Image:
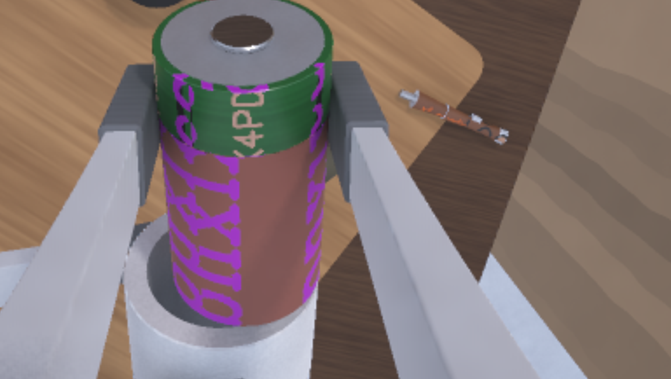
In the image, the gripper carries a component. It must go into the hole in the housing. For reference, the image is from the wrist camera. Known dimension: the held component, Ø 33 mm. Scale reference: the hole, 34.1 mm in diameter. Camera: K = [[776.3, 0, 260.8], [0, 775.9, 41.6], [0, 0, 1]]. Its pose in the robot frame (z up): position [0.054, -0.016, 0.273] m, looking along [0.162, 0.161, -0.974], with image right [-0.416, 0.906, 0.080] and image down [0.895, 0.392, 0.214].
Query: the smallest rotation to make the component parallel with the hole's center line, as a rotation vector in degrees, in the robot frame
[0, -1, -1]

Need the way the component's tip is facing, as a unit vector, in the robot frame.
[0.84, 0.42, -0.35]

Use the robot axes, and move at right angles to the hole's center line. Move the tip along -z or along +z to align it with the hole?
-z

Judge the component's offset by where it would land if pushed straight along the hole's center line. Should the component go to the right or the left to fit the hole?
It should go to the left.

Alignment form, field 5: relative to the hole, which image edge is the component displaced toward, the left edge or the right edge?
Right edge

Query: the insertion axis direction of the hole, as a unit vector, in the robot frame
[0.86, 0.40, -0.33]

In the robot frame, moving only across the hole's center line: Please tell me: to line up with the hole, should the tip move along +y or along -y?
-y

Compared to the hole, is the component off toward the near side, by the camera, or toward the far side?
Toward the near side, 2.0 mm.

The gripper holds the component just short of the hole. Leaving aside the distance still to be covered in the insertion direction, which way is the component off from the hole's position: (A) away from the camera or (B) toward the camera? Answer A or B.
B

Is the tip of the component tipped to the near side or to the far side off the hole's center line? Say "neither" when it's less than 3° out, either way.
neither
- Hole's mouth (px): (221, 265)
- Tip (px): (246, 264)
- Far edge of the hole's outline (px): (222, 212)
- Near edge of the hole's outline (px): (220, 328)
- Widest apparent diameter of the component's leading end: 146 px
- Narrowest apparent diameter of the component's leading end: 115 px
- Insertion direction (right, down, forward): [-0.02, 0.85, 0.53]
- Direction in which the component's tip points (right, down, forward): [0.00, 0.84, 0.55]
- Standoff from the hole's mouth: 2.4 mm
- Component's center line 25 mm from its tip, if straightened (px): (247, 180)
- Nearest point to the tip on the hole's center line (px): (221, 258)
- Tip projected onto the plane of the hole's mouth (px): (246, 272)
